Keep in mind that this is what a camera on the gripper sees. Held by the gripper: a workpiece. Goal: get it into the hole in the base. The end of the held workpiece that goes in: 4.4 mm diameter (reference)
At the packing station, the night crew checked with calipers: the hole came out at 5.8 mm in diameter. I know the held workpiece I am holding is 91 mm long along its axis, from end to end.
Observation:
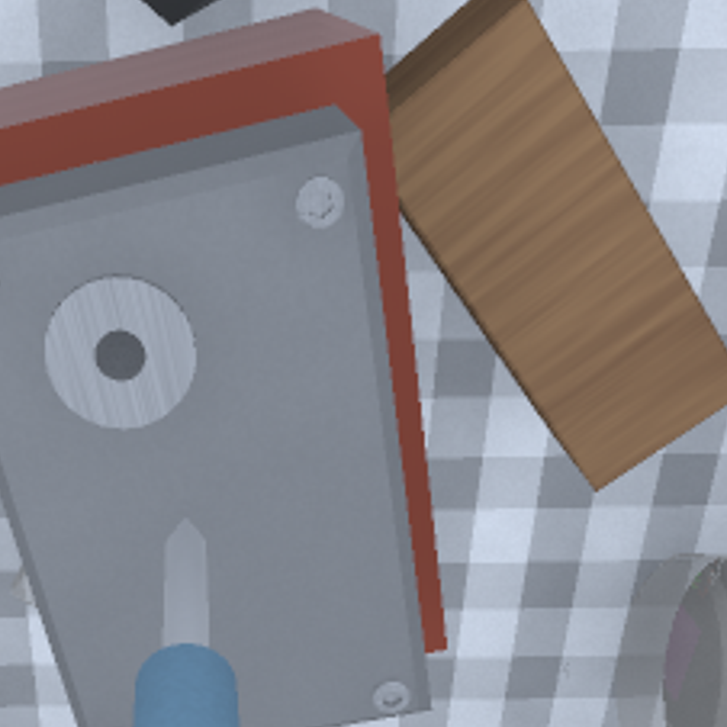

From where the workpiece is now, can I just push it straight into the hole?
Not yet. Shift the workpiece 8.7 mm left and 16.0 mm to the near side. Then guide it straight in.
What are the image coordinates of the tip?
[186, 521]
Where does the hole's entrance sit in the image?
[120, 355]
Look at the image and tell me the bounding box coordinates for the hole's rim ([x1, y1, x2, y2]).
[94, 330, 145, 380]
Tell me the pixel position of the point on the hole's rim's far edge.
[119, 381]
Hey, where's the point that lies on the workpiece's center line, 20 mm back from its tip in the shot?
[186, 605]
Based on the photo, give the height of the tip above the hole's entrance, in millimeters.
7.8
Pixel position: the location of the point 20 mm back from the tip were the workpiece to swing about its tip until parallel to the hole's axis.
[186, 605]
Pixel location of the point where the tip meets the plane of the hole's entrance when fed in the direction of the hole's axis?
[186, 493]
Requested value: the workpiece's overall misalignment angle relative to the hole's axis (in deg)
0
